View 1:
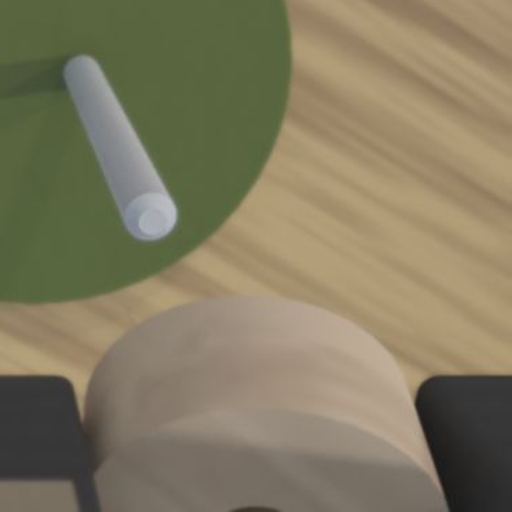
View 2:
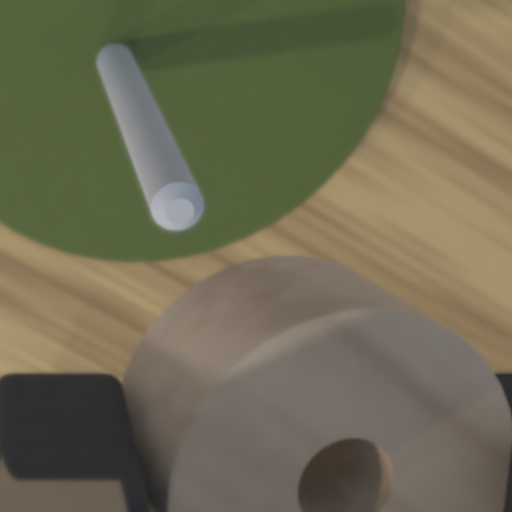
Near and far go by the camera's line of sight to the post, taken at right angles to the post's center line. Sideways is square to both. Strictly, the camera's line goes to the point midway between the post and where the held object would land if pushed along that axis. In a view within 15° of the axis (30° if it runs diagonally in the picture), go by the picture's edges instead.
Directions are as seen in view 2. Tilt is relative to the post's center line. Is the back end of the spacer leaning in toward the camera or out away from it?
toward

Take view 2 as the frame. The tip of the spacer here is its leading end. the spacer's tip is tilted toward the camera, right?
no

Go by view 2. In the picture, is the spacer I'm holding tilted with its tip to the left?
Yes

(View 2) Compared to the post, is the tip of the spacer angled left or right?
Left.
